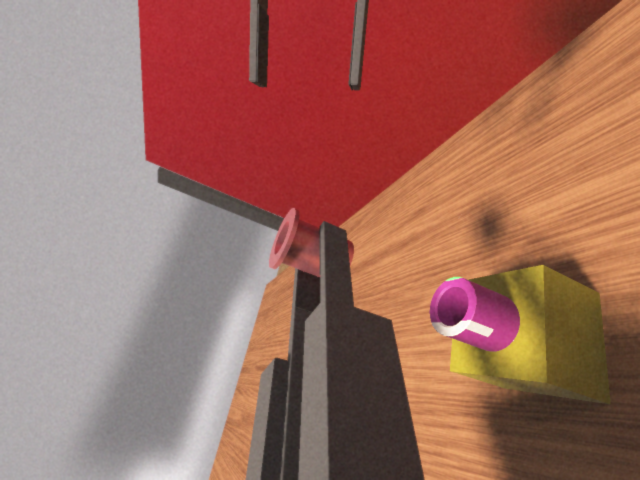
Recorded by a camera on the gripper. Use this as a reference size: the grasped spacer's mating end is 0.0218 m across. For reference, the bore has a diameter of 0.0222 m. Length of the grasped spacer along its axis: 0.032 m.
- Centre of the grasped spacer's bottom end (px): (342,261)
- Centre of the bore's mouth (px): (450,305)
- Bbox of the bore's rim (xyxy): [436, 286, 467, 325]
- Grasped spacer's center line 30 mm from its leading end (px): (285,239)
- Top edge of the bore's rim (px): (457,286)
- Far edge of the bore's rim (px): (437,300)
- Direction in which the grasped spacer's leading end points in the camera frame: [0.88, 0.36, 0.30]
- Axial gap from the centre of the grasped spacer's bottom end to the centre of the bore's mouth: 0.0688 m
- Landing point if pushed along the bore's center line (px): (449,304)
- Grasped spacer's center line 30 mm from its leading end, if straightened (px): (285,239)

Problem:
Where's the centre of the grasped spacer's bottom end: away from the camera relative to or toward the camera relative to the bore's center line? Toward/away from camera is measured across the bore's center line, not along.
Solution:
Away
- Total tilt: 0 deg
